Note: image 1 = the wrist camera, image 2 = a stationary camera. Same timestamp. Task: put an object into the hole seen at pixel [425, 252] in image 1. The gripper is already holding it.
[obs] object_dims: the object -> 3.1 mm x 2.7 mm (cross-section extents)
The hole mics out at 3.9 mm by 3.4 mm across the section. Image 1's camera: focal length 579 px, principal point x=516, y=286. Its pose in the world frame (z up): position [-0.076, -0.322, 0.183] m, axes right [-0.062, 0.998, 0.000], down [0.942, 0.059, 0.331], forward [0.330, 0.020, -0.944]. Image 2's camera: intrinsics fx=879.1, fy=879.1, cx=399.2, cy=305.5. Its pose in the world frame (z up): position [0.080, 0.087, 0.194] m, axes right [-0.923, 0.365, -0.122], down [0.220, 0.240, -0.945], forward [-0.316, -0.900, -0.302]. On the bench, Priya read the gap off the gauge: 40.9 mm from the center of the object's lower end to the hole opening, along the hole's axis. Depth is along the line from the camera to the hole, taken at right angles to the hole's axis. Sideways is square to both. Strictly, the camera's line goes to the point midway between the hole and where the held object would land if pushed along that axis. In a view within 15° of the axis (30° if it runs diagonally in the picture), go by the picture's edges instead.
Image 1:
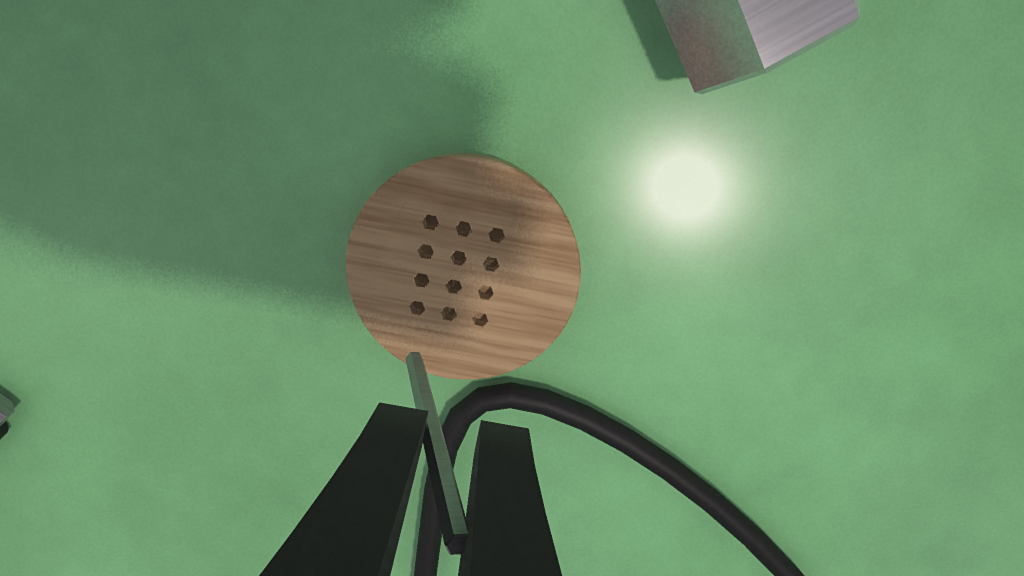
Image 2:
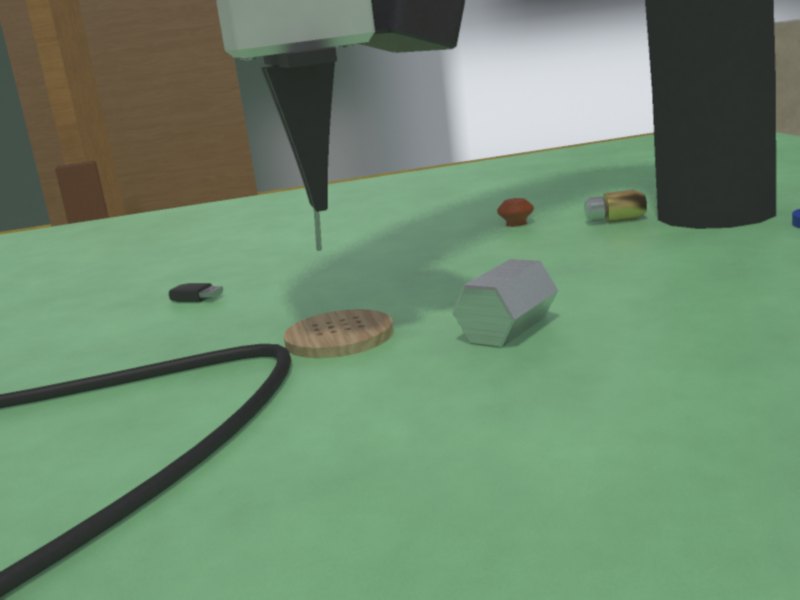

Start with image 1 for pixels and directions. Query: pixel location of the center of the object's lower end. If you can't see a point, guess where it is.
x=414, y=358
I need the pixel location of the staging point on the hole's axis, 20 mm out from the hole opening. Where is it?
x=411, y=278
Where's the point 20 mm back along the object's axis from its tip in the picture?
x=428, y=418
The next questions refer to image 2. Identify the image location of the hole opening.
x=342, y=320
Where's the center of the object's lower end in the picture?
x=319, y=249
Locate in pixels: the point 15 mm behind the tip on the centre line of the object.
x=317, y=223
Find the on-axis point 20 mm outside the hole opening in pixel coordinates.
x=336, y=284
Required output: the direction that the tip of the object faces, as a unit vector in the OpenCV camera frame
[0.01, 0.85, 0.53]
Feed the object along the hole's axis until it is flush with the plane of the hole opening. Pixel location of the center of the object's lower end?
x=330, y=325
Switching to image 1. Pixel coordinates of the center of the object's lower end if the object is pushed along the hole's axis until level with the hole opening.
x=442, y=283
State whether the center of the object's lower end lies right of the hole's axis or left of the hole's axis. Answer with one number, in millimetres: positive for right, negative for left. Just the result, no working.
+6.6
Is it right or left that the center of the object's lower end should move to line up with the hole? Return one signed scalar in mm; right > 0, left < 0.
-6.6
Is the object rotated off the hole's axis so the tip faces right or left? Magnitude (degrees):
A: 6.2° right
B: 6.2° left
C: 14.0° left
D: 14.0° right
C
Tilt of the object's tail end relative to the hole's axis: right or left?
Right
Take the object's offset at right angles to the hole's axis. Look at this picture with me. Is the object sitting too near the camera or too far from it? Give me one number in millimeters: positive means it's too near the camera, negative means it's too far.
-5.6 mm
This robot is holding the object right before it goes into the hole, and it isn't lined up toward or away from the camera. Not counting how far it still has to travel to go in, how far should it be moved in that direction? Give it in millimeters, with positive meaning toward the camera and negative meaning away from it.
+5.6 mm
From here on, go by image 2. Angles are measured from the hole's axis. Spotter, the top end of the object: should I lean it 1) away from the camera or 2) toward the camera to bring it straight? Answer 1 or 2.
1
